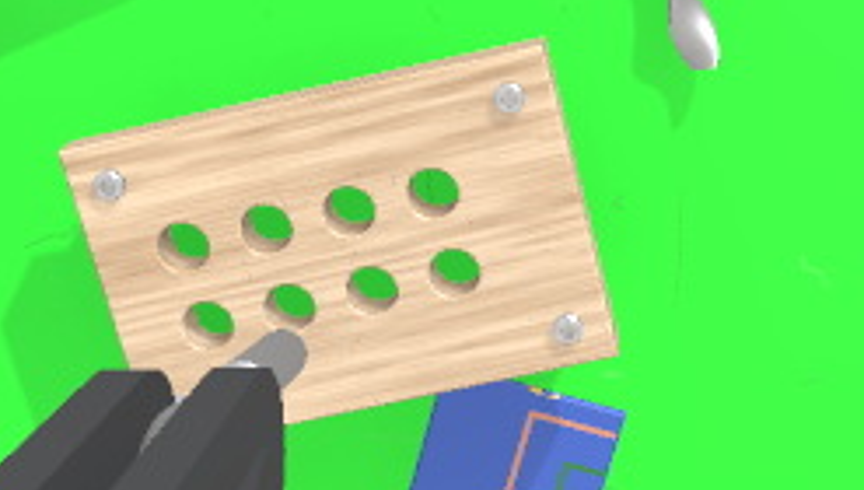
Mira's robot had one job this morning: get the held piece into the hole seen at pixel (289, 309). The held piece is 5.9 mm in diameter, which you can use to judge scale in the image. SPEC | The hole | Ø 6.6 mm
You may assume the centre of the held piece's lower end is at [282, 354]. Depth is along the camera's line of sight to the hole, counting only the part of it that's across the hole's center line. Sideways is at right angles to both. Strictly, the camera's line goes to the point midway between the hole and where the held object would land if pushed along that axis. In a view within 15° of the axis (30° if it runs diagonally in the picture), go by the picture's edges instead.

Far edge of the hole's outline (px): [277, 329]
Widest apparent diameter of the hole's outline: 51 px
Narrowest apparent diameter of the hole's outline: 47 px
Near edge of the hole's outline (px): [300, 288]
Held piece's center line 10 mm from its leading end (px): [268, 365]
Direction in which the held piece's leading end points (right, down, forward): [-0.08, 0.02, 1.00]
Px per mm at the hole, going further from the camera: 7.2
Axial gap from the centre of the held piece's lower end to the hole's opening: 20.7 mm
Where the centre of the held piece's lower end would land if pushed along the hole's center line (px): [317, 290]

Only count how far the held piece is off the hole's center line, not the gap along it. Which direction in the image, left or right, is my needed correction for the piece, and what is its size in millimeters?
Left, 2.0 mm

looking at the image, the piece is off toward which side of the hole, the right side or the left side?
the right side

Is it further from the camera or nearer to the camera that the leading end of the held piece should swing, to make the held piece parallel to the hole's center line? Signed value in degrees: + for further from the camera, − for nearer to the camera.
-15.7

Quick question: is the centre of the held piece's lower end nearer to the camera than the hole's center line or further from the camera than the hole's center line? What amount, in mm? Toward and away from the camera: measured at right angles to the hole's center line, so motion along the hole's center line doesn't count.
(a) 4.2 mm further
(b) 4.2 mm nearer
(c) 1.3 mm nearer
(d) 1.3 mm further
b
